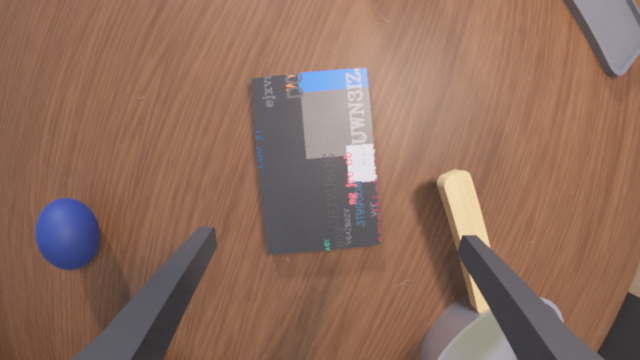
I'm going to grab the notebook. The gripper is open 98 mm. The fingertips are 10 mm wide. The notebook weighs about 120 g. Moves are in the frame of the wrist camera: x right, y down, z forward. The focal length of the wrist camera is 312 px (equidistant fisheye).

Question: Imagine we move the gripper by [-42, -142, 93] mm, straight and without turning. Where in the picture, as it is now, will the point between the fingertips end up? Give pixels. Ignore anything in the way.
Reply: [275, 20]

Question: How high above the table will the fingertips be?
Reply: 27 mm

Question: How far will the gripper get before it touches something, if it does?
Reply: All the way

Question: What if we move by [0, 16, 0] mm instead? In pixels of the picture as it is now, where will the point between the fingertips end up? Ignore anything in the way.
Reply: [341, 283]

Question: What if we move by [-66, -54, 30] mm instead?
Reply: [204, 120]
